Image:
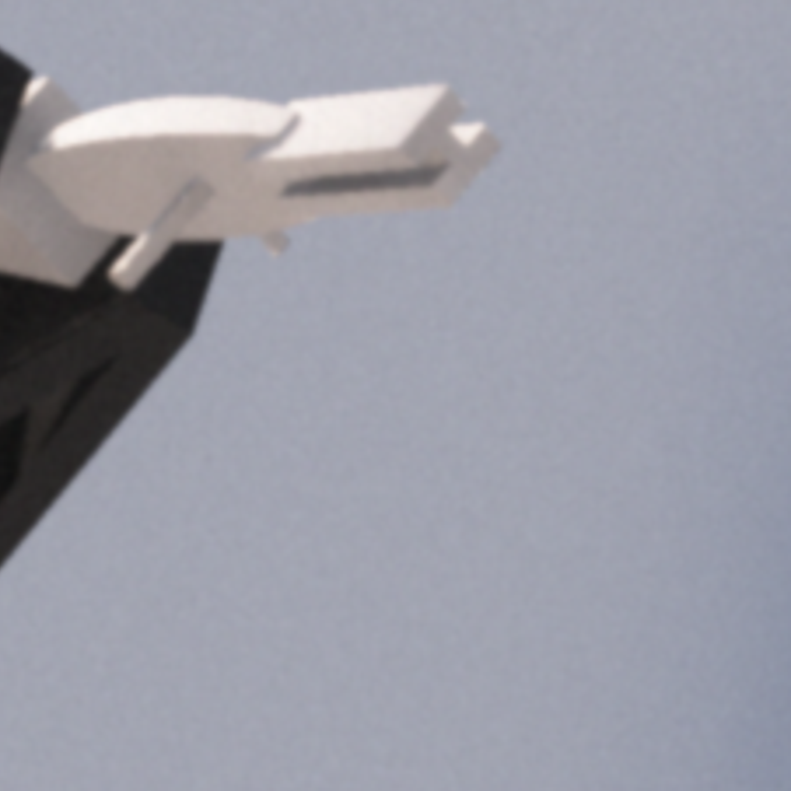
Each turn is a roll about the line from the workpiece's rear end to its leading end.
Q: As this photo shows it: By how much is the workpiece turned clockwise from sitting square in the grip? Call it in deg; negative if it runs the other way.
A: 14
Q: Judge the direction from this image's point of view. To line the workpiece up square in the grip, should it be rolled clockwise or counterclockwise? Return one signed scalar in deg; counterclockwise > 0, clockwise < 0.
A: 14
